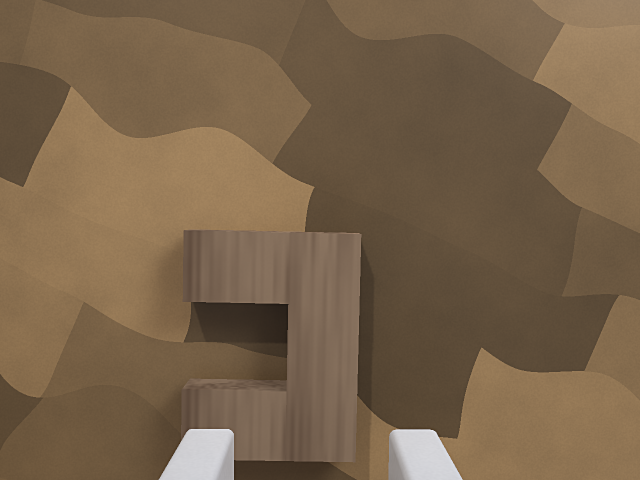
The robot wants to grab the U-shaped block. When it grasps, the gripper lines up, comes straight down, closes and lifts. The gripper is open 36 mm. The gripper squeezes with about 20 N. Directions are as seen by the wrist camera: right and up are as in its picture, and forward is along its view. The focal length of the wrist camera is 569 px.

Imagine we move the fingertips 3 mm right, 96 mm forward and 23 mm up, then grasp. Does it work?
No
